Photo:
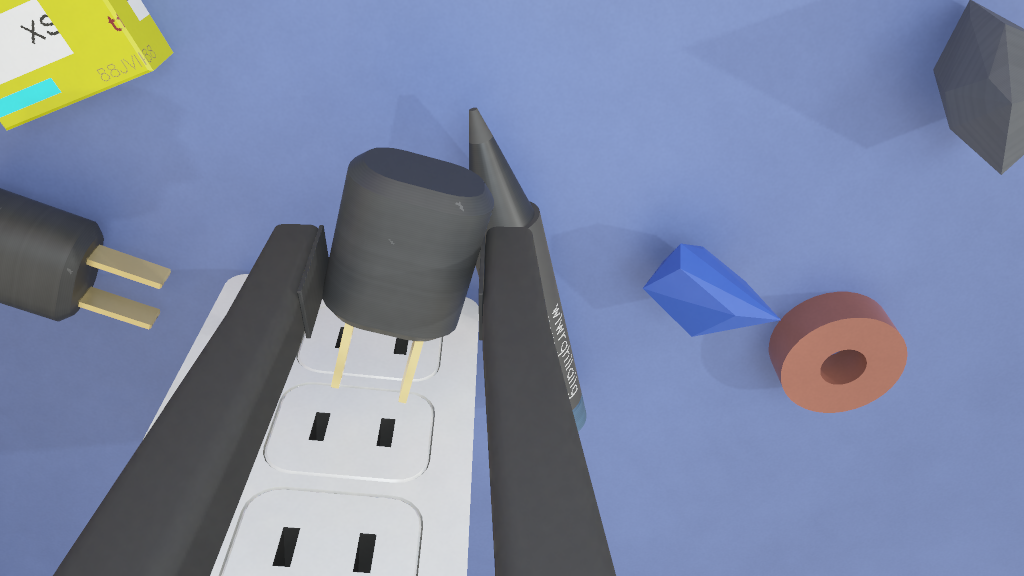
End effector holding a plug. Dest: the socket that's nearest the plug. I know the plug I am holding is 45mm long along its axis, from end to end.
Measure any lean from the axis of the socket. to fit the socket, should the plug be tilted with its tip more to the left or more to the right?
right

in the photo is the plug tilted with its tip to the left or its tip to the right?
left

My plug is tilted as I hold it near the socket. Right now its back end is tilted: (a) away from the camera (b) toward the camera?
a

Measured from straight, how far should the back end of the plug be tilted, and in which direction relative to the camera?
5°, toward the camera

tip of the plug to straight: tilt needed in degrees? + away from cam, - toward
+5°

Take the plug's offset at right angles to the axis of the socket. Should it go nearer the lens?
Yes

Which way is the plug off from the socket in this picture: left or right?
right
